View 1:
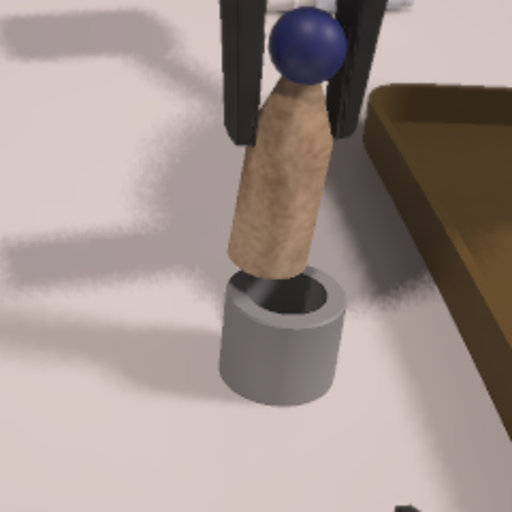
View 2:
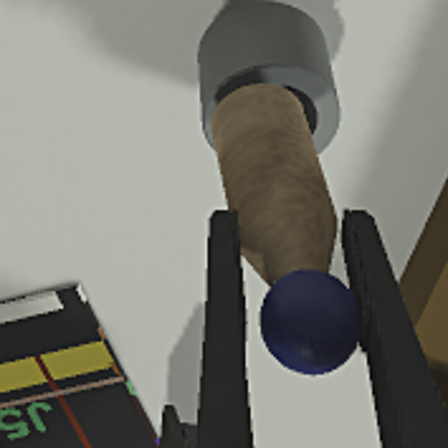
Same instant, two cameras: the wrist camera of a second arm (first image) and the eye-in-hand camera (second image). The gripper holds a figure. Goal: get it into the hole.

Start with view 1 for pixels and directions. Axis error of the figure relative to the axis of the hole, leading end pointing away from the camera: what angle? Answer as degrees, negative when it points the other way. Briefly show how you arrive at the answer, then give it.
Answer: Leading end at (266, 259)
30 mm back along its center line: (298, 94)
If it were straight, that would be at (282, 94)
The difference has a component of 2.6 px farther from the camera
At about 2.34 px/mm, that's 2.6 / 2.34 = 1.1 mm
Its tail end leans asin(1.1 / 30) = 2° that way, so its leading end points closer to the camera
Answer: -2
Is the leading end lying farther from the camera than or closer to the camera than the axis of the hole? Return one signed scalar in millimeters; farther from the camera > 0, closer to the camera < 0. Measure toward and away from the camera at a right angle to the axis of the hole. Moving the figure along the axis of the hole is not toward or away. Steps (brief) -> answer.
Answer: View 1: leading end at (266, 259), hole at (286, 291)
View 2: leading end at (256, 118), hole at (271, 120)
Let g be the gap along the axis, d the offset away from view 1's camera, and s the offset to the right in view 1
s ≈ -4.1 mm
In view 1 it looks 4.9 mm out along the axis: 0.84 g + 0.54 d + 0.01 s = 4.9
In view 2 it looks -0.5 mm out along the axis: 0.64 g - 0.64 d + 0.43 s = -0.5
Solving: g = 4.4 mm, d = 2.4 mm
Answer: 2.4
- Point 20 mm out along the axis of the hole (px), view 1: (299, 186)
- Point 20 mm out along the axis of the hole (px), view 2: (284, 214)
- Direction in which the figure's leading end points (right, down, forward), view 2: [-0.09, -0.53, 0.84]
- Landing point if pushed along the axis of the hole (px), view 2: (254, 100)
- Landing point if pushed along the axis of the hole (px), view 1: (264, 281)
